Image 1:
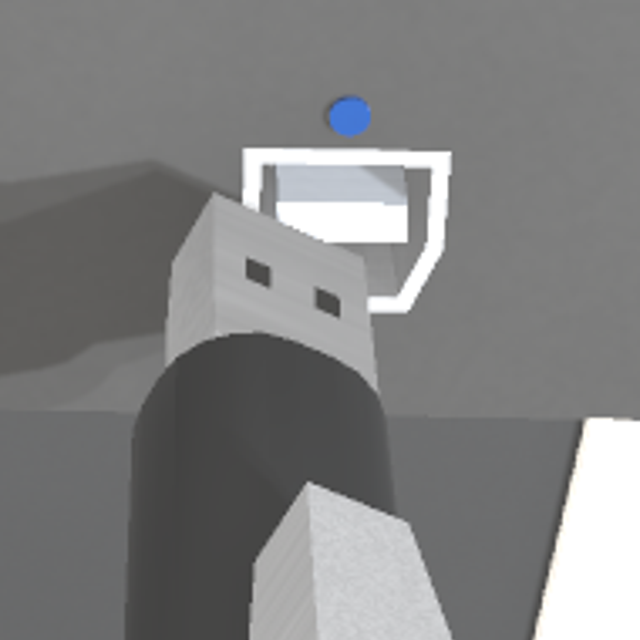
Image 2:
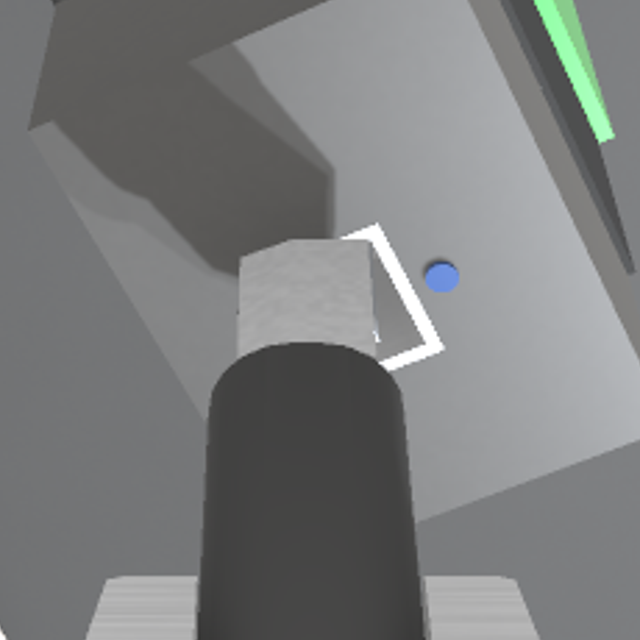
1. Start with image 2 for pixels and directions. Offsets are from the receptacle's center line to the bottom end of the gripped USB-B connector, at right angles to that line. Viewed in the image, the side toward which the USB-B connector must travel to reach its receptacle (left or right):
Right
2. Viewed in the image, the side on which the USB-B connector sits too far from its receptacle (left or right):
Left
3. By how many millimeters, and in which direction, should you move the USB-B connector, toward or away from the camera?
3.9 mm away from the camera
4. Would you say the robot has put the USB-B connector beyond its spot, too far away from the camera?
No
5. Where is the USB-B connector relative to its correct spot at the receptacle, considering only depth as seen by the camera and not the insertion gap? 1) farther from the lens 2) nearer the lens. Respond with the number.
2
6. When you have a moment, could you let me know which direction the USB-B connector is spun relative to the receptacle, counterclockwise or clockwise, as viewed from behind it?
Clockwise
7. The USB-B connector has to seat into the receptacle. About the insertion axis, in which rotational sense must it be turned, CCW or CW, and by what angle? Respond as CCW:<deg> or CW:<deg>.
CCW:26
